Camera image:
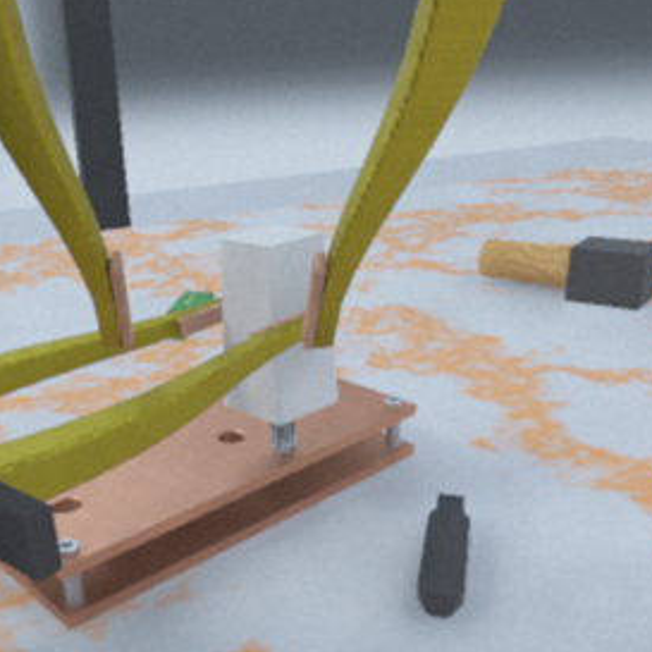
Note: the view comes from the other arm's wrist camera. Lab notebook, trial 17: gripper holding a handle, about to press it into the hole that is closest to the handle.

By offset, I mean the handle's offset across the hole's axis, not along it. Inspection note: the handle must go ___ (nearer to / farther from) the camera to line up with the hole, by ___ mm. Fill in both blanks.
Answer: Farther from, 12.6 mm
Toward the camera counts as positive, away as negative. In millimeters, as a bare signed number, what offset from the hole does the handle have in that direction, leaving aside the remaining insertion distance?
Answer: 12.6
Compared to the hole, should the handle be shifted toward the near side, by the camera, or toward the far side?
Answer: Toward the far side, 12.6 mm.
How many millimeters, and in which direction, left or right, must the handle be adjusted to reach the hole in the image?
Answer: 17.0 mm, left
